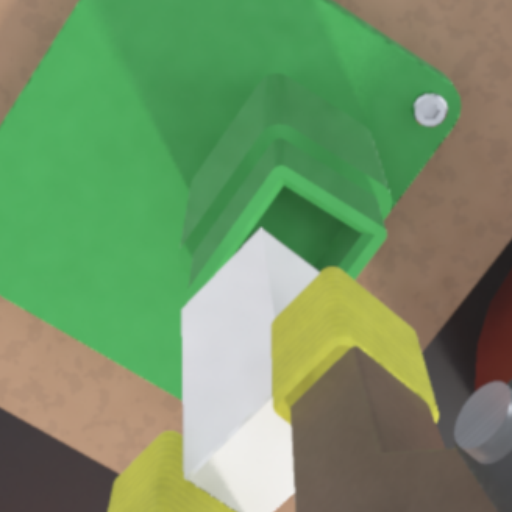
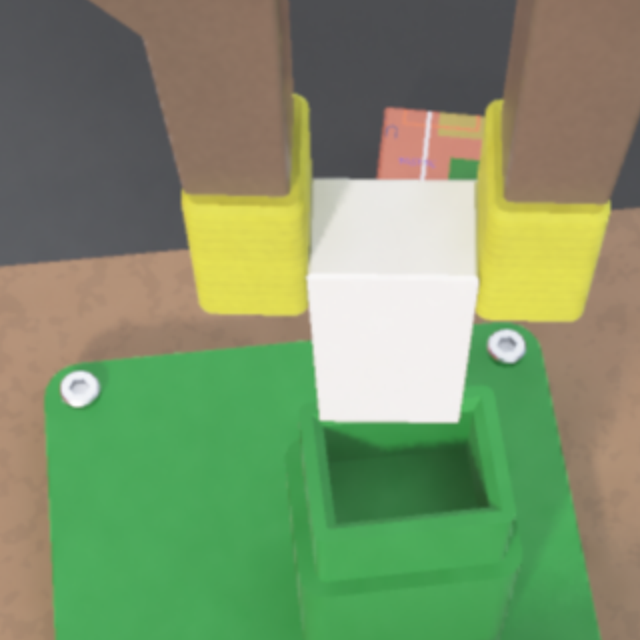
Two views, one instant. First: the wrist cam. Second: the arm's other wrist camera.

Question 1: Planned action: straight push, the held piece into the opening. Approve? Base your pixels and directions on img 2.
Not yet. Tilt the held piece's rear end 7 degrees away from the camera, pivoting on its tip. Roll it 8 degrees counterclockwise, as seen from its rear end. Move the held piece 2.4 mm right and 4.3 mm toward the camera. Then guide it straight in.
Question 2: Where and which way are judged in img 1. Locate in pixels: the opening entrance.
(286, 263)
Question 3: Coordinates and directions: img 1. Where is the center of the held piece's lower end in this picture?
(250, 289)
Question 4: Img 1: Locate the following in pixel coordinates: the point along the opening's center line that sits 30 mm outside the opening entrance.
(293, 390)
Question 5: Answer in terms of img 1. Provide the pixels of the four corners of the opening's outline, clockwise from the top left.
(284, 188), (363, 237), (289, 336), (210, 290)
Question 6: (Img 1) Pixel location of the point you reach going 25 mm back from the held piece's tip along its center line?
(267, 423)
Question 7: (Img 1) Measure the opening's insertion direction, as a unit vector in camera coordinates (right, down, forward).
[0.00, -0.26, 0.97]
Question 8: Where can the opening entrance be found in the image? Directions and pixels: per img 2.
(405, 461)
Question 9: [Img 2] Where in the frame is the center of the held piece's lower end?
(389, 380)
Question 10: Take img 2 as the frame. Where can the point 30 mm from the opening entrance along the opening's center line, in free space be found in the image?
(418, 303)
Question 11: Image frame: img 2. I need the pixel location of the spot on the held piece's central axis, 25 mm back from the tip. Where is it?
(392, 257)
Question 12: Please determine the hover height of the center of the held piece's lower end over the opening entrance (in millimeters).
9.8 mm
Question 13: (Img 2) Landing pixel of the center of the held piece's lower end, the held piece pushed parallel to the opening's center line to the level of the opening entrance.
(387, 427)
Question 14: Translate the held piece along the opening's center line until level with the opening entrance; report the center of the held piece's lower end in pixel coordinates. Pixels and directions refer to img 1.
(251, 254)
